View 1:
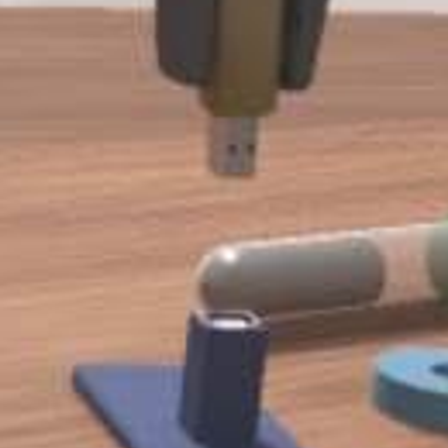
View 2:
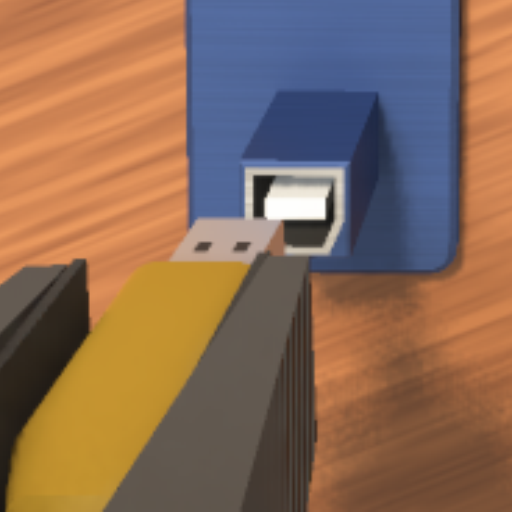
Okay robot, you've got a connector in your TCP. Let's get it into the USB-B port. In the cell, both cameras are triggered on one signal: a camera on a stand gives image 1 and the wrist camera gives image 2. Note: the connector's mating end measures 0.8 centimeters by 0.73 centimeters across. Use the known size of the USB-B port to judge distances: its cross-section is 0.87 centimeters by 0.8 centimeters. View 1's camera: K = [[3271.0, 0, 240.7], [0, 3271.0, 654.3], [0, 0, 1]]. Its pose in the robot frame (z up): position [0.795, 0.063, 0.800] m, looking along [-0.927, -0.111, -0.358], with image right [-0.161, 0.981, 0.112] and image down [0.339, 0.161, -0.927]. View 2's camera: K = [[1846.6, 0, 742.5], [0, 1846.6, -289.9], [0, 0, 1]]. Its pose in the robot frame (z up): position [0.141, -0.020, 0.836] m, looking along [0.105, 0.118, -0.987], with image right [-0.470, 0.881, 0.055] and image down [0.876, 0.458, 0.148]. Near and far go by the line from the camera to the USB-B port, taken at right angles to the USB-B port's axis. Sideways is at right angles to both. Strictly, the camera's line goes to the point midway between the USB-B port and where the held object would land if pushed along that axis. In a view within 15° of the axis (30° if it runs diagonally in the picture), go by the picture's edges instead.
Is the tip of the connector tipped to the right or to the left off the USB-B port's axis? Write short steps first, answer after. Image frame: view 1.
Tip at [233, 173]
30 mm back along its center line: [242, 7]
If it were straight, that would be at [252, 5]
The difference has a component of 10.0 px to the left
At about 5.73 px/mm, that's 10.0 / 5.73 = 1.7 mm
Its rear end leans asin(1.7 / 30) = 3° that way, so its tip points to the right
Answer: Right
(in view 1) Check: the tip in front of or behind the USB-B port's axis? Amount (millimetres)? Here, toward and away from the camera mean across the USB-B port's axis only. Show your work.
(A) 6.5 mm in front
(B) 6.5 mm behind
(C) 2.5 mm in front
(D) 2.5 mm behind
View 1: tip at [233, 173], USB-B port at [229, 319]
View 2: tip at [243, 253], USB-B port at [294, 211]
Let g be the gap along the axis, d the offset away from view 1's camera, and s the offset to the right in view 1
s ≈ -2.3 mm
In view 1 it looks 25.7 mm out along the axis: 0.96 g + 0.26 d = 25.7
In view 2 it looks 5.1 mm out along the axis: 0.43 g - 0.9 d - 0.07 s = 5.1
Solving: g = 25.0 mm, d = 6.5 mm
Answer: B
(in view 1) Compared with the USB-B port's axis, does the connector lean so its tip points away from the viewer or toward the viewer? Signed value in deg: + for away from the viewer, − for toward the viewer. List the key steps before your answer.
If it were straight, the connector would be seen about 77° from end-on
It's seen about 73° from end-on
Its rear end leans 77 - 73 = 4° toward the viewer, so its tip points away from the viewer
Answer: 4
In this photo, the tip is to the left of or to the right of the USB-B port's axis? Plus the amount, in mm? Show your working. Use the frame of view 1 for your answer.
Tip at [233, 173], USB-B port at [229, 319]
Gap along the axis ≈ 24.9 mm
Pushed straight in, it lands at [218, 308]
Its miss has a component of 12.6 px to the left
Scale that way ≈ 5.55 px/mm
Offset = 12.6 / 5.55 = 2.3 mm
Answer: Left, 2.3 mm
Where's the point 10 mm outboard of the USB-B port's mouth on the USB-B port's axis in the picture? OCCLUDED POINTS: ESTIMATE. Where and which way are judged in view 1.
[235, 265]
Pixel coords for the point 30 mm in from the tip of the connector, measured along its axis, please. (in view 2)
[130, 442]
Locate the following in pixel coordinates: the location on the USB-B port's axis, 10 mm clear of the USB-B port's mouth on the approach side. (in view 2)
[276, 252]
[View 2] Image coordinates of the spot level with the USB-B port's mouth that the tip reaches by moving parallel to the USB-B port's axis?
[293, 150]
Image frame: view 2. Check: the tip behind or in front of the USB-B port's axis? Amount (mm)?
In front, 6.2 mm
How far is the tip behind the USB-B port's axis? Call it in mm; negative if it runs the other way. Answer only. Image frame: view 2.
-6.2
